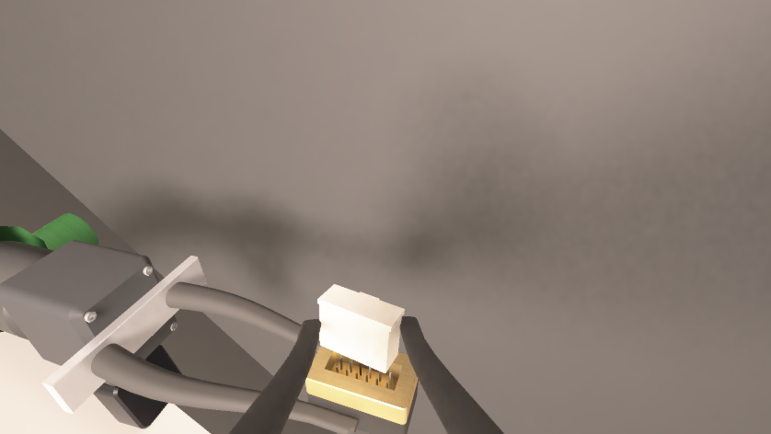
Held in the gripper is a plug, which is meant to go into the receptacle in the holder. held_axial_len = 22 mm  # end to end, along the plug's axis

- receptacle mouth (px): (363, 367)
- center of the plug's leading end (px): (358, 350)
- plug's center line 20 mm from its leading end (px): (360, 307)
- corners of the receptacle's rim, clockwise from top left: (335, 346), (402, 365), (394, 390), (324, 368)
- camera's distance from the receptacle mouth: 16.7 cm
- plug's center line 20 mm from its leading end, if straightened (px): (357, 313)
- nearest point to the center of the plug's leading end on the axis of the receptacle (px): (363, 352)
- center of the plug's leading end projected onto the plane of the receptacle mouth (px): (358, 364)
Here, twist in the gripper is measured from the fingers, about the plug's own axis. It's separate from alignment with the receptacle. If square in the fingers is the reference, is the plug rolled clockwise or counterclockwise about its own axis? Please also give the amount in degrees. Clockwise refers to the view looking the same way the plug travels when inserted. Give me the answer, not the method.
clockwise, 30°
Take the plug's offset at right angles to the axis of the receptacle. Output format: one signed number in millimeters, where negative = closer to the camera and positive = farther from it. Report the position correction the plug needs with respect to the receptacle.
-1.2
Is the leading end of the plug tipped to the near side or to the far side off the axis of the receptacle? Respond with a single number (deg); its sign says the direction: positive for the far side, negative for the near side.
-9
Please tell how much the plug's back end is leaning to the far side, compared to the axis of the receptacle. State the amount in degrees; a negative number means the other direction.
9
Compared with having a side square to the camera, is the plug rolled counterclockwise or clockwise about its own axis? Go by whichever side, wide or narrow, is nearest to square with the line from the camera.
clockwise
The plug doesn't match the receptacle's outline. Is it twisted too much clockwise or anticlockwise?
clockwise
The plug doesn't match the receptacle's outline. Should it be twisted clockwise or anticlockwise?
anticlockwise
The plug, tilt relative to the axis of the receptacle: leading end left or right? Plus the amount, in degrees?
left, 4°
